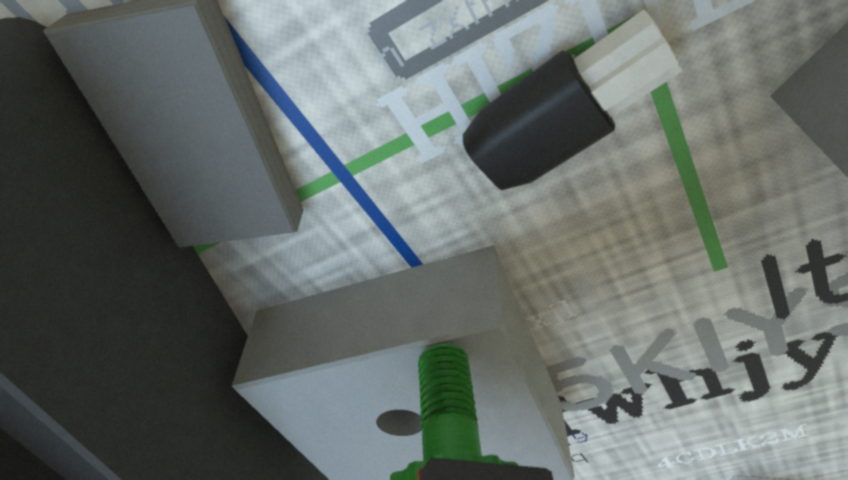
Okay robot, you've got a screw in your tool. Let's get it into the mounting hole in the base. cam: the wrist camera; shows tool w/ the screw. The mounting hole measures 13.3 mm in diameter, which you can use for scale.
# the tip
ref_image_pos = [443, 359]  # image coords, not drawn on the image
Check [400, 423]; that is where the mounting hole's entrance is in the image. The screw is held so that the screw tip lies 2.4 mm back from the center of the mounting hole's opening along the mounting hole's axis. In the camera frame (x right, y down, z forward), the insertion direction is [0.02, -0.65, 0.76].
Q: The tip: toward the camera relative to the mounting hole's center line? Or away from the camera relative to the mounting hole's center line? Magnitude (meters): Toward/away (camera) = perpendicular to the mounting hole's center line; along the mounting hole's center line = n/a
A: 0.0316 m toward

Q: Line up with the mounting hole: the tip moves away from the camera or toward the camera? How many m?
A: 0.0316 m away

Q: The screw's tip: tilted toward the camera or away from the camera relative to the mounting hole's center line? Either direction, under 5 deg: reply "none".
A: none

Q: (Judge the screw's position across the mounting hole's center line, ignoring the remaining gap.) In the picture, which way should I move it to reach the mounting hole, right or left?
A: left

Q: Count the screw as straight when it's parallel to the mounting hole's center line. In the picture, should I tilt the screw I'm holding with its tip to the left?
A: No

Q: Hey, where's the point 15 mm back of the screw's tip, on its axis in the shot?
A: [448, 416]

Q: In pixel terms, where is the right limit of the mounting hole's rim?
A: [425, 423]

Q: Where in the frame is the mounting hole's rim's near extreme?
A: [400, 409]

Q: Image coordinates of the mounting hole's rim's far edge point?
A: [400, 436]

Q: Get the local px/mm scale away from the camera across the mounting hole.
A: 2.0

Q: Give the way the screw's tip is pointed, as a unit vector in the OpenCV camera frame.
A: [-0.05, -0.63, 0.77]

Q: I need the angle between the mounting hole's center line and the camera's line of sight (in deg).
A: 59

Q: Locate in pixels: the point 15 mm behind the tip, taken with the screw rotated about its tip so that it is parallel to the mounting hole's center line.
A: [443, 417]

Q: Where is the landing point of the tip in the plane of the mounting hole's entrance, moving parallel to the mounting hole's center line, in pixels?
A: [443, 351]

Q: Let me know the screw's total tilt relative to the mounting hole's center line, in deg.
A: 4
